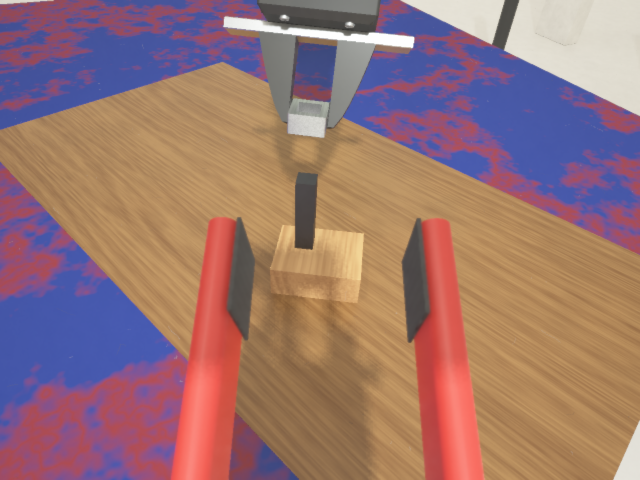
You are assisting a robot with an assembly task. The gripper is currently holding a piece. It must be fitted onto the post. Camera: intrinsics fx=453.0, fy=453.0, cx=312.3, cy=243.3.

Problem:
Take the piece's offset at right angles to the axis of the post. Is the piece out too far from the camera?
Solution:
No
